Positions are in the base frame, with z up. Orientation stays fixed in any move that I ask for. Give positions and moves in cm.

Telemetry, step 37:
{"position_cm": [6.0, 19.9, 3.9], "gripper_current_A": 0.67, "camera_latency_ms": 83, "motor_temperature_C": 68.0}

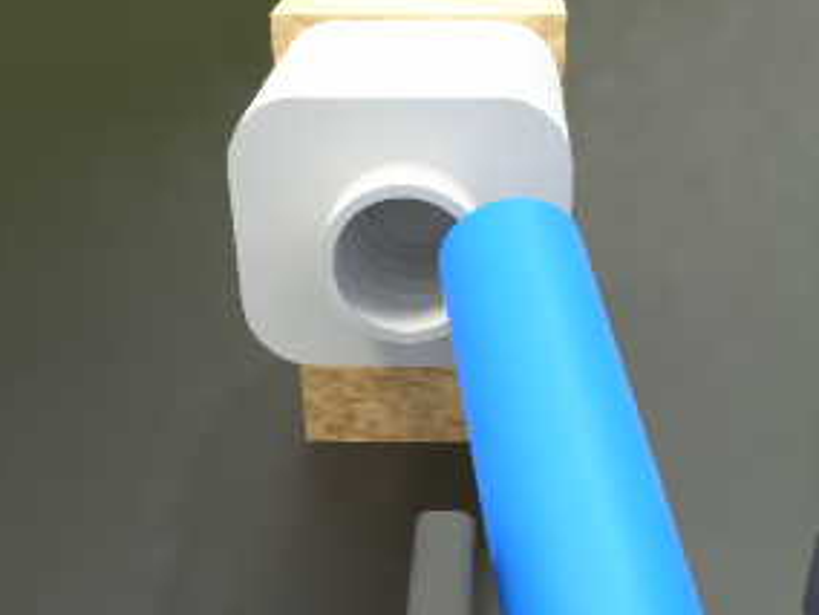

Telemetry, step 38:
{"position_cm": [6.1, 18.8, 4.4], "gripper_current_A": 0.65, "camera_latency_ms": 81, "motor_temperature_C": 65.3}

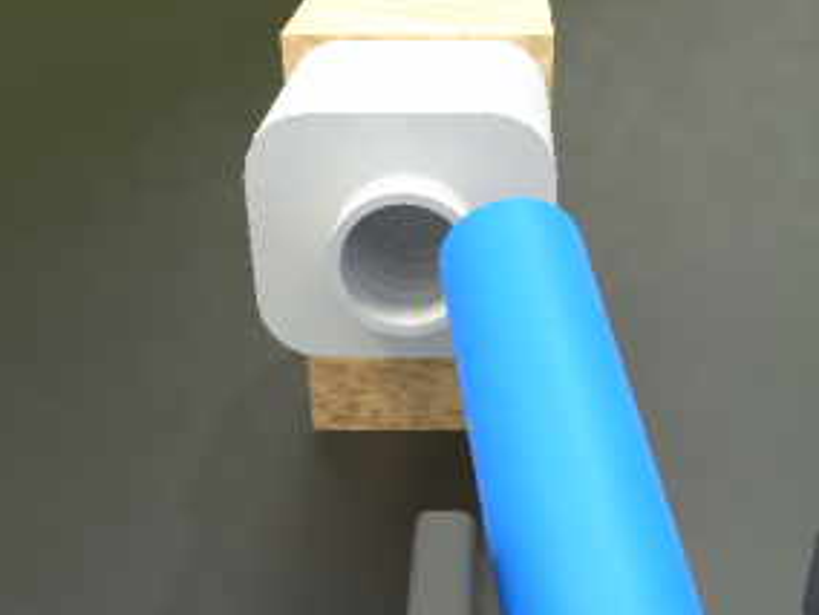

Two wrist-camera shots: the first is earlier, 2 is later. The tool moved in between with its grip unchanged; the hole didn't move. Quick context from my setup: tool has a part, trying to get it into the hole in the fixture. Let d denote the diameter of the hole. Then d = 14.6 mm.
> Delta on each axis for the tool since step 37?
[0.1, -1.1, 0.5]
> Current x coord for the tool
6.1 cm
